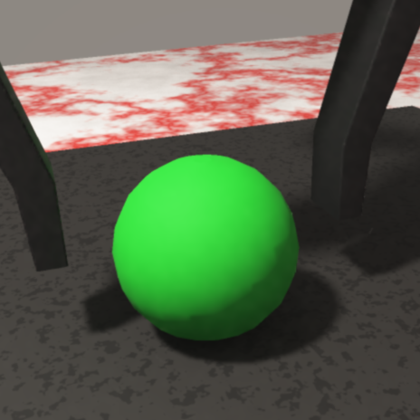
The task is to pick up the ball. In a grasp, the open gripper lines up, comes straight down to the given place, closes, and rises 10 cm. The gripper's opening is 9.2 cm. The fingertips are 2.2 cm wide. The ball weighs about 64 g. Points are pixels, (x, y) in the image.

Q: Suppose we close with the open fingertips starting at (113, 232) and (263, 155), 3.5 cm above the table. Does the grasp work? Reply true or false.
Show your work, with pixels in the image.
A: Way in: a finger hits the ball at (133, 200).
Answer: false
